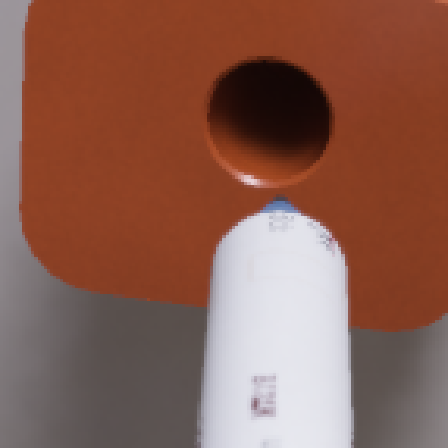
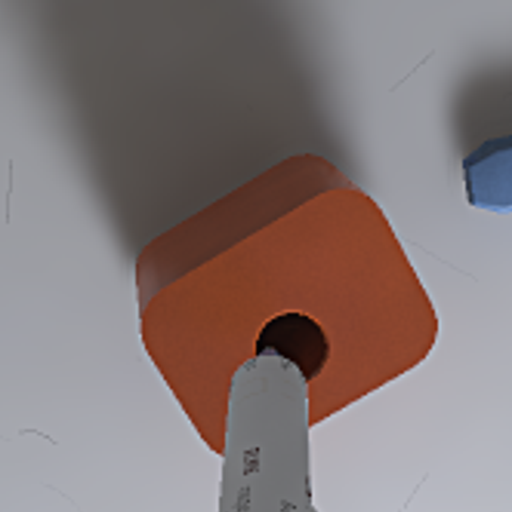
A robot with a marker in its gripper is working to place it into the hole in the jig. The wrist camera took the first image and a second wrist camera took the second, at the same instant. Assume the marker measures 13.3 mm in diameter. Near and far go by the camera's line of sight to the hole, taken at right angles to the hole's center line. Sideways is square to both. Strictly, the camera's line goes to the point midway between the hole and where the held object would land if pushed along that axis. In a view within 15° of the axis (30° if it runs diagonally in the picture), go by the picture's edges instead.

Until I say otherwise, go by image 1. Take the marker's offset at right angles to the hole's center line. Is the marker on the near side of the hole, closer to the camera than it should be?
No

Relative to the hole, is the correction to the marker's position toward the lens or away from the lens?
Toward the lens

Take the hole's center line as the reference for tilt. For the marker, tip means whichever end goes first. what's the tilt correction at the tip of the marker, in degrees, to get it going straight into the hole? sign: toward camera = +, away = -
+4°

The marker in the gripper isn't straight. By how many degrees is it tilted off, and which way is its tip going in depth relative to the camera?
4°, tip away from the camera
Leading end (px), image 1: [280, 201]
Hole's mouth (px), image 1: [268, 122]
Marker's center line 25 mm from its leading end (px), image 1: [278, 288]
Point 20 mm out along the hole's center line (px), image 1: [237, 185]
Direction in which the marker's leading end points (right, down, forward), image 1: [0.02, -0.47, 0.88]
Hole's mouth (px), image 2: [291, 348]
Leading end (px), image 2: [269, 349]
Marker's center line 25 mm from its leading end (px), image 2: [268, 399]
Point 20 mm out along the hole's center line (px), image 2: [304, 375]
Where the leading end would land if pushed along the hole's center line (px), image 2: [264, 336]
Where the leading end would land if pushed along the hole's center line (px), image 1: [294, 168]
